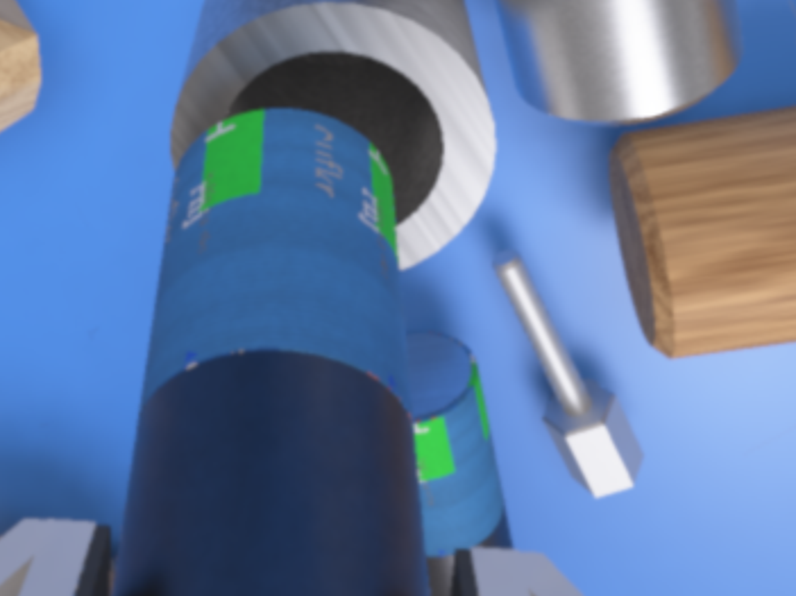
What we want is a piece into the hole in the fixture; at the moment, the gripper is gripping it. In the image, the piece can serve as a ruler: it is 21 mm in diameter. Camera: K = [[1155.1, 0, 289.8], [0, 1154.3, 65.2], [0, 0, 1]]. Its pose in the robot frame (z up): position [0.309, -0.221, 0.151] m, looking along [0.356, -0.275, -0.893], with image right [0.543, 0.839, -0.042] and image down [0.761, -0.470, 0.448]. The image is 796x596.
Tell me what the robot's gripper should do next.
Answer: Tilt the piece's back end 8° toward the camera, pivoting on its tip. Shift the piece 0.0045 m right and 0.0034 m toward the camera. Then guide it straight in.

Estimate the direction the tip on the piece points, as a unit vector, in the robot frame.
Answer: [-0.13, 0.05, -0.99]

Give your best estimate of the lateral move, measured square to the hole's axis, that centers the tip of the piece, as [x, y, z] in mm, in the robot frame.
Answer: [-0.2, 5.7, 0.0]

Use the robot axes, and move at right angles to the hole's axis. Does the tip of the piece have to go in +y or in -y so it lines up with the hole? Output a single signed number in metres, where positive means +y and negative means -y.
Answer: 0.0057
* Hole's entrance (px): (331, 151)
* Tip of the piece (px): (282, 194)
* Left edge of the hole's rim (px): (220, 145)
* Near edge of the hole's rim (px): (338, 51)
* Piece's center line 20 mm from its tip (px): (277, 356)
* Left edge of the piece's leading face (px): (172, 190)
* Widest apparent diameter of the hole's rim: 224 px
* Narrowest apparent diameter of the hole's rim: 191 px
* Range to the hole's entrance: 11.1 cm
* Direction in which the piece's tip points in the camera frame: [0.01, -0.57, 0.82]
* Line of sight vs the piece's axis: 41°
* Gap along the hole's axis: 0.0027 m
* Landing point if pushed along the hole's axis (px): (283, 179)
